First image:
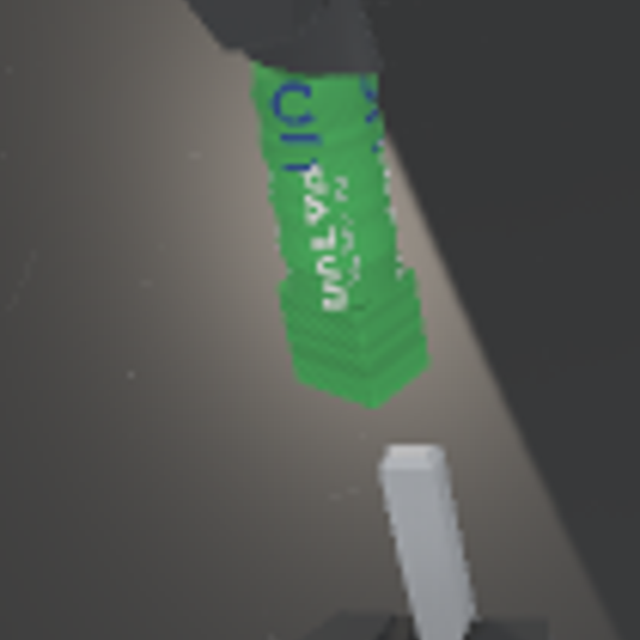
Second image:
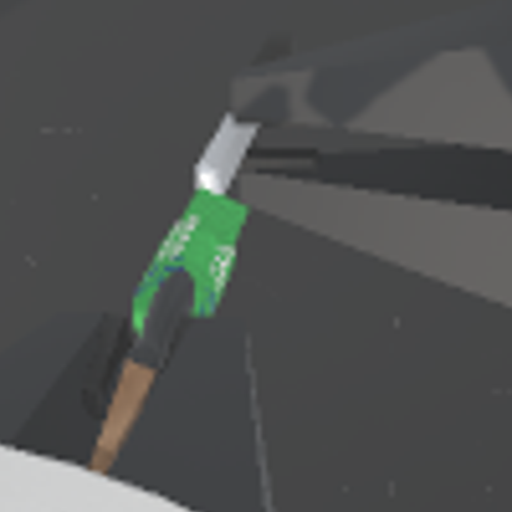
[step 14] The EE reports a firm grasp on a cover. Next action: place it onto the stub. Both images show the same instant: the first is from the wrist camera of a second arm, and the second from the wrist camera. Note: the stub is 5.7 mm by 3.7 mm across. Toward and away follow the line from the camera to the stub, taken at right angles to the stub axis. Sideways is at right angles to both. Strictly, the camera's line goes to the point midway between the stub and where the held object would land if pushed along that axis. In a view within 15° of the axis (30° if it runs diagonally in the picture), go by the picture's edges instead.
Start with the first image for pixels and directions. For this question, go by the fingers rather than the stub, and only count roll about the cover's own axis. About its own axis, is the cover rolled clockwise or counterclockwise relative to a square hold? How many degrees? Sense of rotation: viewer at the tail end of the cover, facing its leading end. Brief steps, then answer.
Across its leading end, its midline runs from (334, 397) to (391, 352)
Square in the fingers, that would run from (351, 400) to (375, 350)
So it's rolled about 25° clockwise
Answer: 25 deg clockwise

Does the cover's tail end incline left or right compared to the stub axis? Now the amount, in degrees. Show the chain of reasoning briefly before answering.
Leading end at (363, 374)
30 mm back along its center line: (311, 67)
If it were straight, that would be at (311, 67)
The difference has a component of 0.0 px right
At about 11.84 px/mm, that's 0.0 / 11.84 = 0.0 mm
Its tail end leans asin(0.0 / 30) = 0° that way
Answer: 0 deg

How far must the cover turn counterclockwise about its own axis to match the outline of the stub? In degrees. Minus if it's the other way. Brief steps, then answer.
Across its leading end, its midline runs from (334, 397) to (391, 352)
Matched to the stub, that would run from (351, 400) to (375, 350)
So it's rolled about 25° clockwise
Answer: 25

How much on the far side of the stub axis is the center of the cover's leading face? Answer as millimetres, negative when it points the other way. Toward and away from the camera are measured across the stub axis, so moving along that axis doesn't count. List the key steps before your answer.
The first image: leading end at (363, 374), stub at (409, 450)
The second image: leading end at (213, 224), stub at (207, 186)
Let g be the gap along the axis, d the offset away from the first image's camera, and s the offset to the right in the first image
s ≈ -2.9 mm
In the first image it looks 7.6 mm out along the axis: 0.82 g + 0.57 d + 0.01 s = 7.6
In the second image it looks 3.7 mm across the axis (right is positive): -0.6 d - 0.8 s = 3.7
Solving: g = 10.9 mm, d = -2.3 mm
Answer: -2.3
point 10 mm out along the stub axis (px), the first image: (392, 363)
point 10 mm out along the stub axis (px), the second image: (193, 210)
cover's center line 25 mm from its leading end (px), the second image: (177, 298)
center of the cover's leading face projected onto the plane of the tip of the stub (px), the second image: (226, 197)
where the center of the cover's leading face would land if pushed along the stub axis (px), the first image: (383, 469)

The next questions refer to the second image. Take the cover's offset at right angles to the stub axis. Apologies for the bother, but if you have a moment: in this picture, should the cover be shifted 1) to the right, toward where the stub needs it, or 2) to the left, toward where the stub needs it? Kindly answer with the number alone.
2

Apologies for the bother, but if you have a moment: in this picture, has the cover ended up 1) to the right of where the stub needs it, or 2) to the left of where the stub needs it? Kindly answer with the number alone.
1
